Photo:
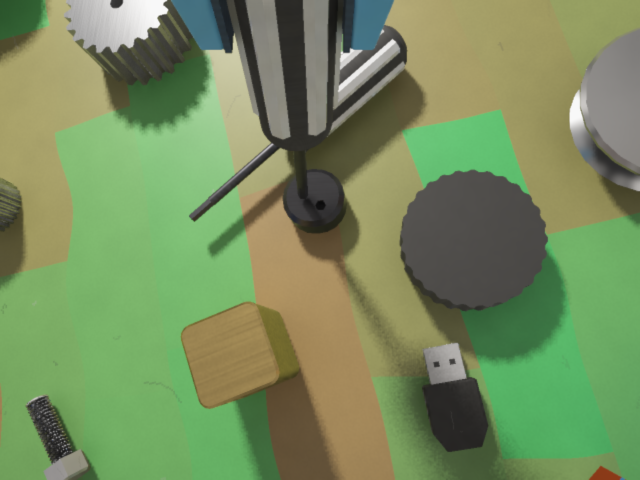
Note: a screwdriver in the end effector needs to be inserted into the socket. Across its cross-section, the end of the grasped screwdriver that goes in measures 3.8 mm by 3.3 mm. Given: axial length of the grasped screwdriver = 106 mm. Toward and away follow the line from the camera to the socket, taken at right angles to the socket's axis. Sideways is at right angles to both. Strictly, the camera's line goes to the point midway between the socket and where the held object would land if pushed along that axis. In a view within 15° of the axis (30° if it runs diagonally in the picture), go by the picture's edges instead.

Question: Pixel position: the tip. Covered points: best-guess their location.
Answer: (303, 195)
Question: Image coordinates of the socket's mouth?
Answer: (320, 205)
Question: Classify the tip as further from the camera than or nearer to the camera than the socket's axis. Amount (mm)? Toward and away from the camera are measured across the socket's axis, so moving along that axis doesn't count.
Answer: 6 mm further
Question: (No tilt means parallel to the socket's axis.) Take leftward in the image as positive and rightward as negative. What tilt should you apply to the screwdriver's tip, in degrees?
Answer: -10°
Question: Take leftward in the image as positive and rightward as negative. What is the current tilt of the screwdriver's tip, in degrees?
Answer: 10°
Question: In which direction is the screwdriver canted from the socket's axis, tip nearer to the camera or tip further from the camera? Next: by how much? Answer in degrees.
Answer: 1° nearer
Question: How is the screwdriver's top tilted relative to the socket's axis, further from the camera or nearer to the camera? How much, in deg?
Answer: 1° further
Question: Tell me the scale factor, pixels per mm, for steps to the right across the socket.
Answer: 2.7
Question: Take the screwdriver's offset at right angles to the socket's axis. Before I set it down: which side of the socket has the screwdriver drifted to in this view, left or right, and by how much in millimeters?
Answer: Left, 4 millimeters
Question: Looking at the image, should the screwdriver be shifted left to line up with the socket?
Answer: No
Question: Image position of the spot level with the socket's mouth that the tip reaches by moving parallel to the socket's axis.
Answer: (304, 197)
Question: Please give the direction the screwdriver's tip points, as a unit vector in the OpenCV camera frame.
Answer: [0.00, 0.31, 0.95]
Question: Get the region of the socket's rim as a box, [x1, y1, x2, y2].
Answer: [315, 200, 325, 209]
